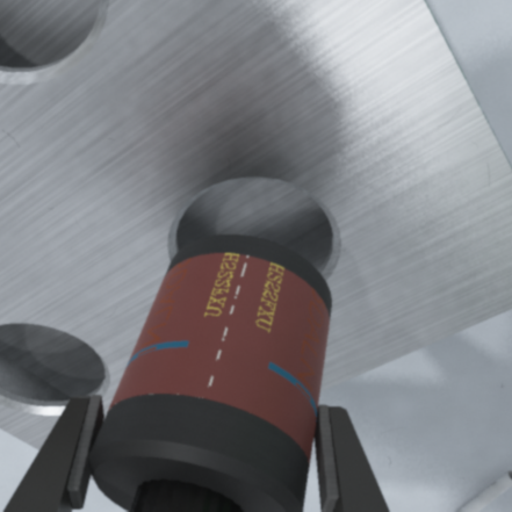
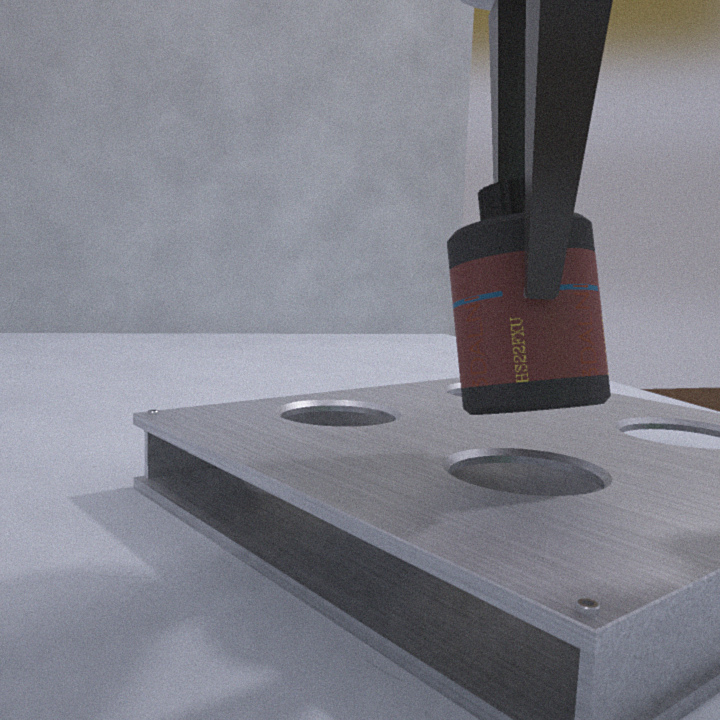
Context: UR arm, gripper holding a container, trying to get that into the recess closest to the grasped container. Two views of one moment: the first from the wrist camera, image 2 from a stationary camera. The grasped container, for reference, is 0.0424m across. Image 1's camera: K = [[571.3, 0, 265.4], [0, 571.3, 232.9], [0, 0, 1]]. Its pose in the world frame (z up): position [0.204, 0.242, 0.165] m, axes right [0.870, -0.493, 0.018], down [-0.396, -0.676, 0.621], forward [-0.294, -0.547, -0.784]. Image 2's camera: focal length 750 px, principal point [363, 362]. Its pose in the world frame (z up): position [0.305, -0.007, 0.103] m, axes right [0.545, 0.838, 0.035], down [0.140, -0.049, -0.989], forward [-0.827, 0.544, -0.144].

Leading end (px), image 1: [250, 288]
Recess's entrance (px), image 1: [254, 250]
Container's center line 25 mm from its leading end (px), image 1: [226, 372]
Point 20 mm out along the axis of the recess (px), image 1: [254, 300]
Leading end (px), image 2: [536, 409]
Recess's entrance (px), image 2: [525, 469]
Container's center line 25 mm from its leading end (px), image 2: [527, 324]
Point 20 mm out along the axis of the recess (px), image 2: [529, 402]
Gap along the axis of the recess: 17.9 mm
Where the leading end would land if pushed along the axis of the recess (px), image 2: [531, 468]
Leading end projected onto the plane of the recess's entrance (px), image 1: [250, 243]
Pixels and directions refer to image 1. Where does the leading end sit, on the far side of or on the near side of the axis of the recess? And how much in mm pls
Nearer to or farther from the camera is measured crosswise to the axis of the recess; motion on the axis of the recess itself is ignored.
2.3 mm to the near side
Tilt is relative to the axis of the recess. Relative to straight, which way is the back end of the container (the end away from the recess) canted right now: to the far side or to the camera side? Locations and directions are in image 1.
Far side
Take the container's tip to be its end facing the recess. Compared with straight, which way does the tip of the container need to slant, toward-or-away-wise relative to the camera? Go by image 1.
Away from the camera
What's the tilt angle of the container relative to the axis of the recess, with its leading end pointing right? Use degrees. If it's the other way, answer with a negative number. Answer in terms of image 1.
12
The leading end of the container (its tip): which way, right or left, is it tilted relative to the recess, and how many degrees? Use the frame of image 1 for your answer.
Right, 12°
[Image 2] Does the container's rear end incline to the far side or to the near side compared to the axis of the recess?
Far side
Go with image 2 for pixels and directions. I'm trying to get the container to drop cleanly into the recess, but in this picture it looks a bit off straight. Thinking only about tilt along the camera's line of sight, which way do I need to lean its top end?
Toward the camera
